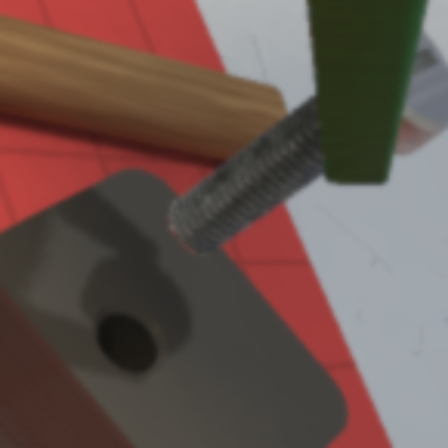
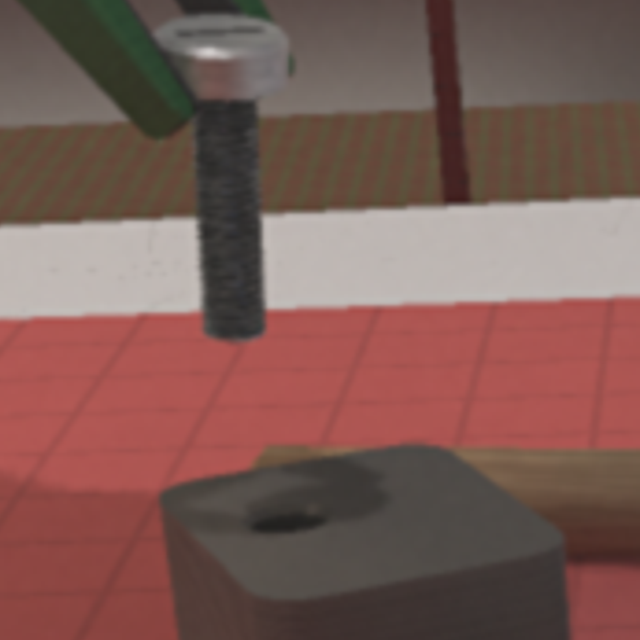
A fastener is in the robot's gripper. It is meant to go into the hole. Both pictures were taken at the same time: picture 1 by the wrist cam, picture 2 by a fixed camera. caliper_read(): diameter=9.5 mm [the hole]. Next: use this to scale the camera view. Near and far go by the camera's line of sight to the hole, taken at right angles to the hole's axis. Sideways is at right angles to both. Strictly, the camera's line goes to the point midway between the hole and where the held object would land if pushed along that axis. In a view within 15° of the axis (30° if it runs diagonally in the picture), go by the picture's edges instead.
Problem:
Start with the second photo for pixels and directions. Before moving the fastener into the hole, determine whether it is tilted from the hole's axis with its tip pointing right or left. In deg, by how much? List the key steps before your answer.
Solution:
Tip at (234, 331)
30 mm back along its center line: (223, 92)
If it were straight, that would be at (203, 85)
The difference has a component of 18.7 px right
At about 8.76 px/mm, that's 18.7 / 8.76 = 2.1 mm
Its upper end leans asin(2.1 / 30) = 4° that way, so its tip points left
=> left, 4°
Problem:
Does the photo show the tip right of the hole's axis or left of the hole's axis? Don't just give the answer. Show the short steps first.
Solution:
Tip at (234, 331), hole at (288, 518)
Gap along the axis ≈ 23.6 mm
Pushed straight in, it lands at (257, 514)
Its miss has a component of 30.5 px left
Scale that way ≈ 8.17 px/mm
Offset = 30.5 / 8.17 = 3.7 mm
=> left
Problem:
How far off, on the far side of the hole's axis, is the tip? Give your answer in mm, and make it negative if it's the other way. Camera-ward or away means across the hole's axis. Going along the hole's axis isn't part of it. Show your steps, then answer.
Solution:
The second photo: tip at (234, 331), hole at (288, 518)
The first photo: tip at (192, 228), hole at (131, 338)
Let g be the gap along the axis, d the offset away from the second photo's camera, and s the offset to the right in the second photo
s ≈ -3.7 mm
In the second photo it looks 23.3 mm out along the axis: 0.95 g + 0.32 d = 23.3
In the first photo it looks -4.1 mm across the axis (right is positive): -0.92 d + 0.4 s = -4.1
Solving: g = 23.6 mm, d = 2.8 mm
=> +2.8
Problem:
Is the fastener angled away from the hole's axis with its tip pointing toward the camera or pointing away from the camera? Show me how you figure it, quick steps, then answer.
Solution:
If it were straight, the fastener would be seen about 75° from end-on
It's seen about 68° from end-on
Its upper end leans 75 - 68 = 7° toward the camera, so its tip points away from the camera
=> away
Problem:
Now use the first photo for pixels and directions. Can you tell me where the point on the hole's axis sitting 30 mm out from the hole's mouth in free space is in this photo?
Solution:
(252, 213)
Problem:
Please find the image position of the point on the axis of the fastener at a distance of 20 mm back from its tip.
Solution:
(302, 146)
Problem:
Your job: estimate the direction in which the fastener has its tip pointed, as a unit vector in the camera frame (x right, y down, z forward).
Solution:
[-0.65, 0.40, 0.64]
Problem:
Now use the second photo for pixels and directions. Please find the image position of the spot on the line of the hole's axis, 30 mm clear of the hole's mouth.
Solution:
(260, 284)
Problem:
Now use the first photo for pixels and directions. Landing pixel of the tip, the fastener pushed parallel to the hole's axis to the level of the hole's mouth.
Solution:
(101, 326)
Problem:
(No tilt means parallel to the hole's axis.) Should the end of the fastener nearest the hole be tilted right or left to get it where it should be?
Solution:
right
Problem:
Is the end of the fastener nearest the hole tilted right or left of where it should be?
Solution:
left
